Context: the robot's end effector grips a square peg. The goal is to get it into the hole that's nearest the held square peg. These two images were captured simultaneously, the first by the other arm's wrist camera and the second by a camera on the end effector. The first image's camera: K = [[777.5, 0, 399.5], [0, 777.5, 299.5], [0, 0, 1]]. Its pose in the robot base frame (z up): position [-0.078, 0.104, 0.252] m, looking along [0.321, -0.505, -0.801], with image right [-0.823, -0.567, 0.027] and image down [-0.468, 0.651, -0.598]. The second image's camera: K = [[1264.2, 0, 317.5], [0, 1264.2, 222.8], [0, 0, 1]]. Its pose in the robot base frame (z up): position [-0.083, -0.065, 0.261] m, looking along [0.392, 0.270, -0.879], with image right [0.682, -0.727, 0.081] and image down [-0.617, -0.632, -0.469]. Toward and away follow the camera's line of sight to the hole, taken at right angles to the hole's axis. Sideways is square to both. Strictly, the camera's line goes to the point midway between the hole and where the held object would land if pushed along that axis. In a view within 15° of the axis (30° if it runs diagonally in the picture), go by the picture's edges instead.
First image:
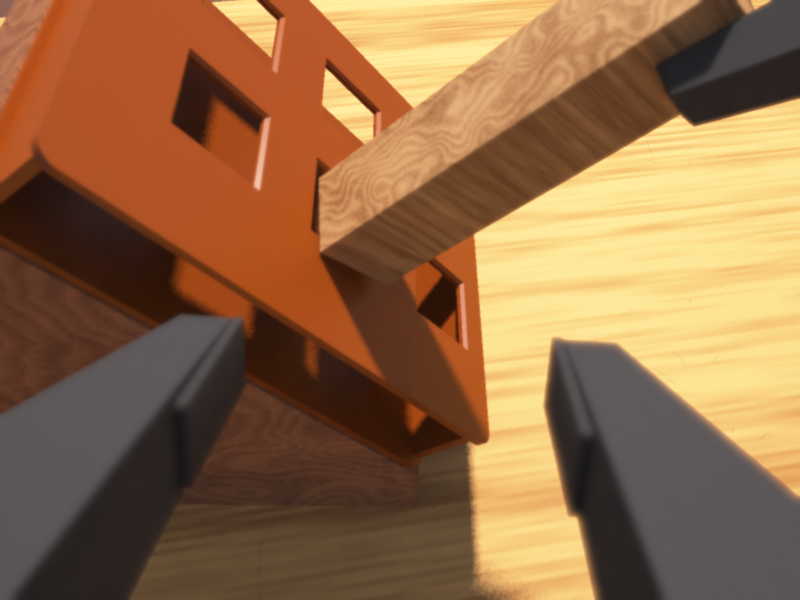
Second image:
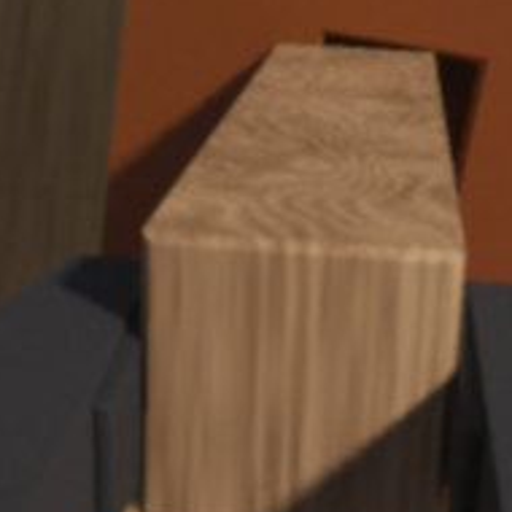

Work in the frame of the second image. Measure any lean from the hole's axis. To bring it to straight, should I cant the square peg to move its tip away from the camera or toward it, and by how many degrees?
Tip toward the camera, 6°
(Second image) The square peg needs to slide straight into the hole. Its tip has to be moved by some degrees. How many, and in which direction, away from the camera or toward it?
6 degrees, toward the camera.
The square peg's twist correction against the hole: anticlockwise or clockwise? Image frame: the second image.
The twist correction is clockwise.
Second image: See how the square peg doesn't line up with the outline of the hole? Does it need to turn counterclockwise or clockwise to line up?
clockwise
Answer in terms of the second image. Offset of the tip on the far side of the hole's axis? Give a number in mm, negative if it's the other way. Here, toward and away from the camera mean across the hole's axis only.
-0.2
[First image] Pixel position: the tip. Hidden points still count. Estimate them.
[351, 233]
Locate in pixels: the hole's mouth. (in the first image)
[347, 219]
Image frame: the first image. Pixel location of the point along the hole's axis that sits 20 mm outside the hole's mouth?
[405, 186]
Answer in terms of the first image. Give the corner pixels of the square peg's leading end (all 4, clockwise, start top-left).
[319, 183], [378, 216], [383, 282], [320, 251]
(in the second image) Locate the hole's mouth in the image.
[387, 125]
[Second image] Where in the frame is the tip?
[351, 123]
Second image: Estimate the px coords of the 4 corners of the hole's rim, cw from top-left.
[323, 36], [480, 63], [449, 210], [299, 184]
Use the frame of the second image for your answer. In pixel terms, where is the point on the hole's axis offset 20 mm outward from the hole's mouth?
[386, 167]
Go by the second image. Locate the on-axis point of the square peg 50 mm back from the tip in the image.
[334, 205]
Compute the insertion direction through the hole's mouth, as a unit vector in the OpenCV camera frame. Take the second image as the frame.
[0.06, -0.37, 0.93]
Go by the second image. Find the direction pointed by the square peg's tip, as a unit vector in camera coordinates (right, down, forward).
[0.07, -0.27, 0.96]
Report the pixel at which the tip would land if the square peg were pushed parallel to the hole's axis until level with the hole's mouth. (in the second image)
[351, 121]
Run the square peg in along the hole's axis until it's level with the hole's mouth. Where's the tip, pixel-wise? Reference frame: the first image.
[347, 235]
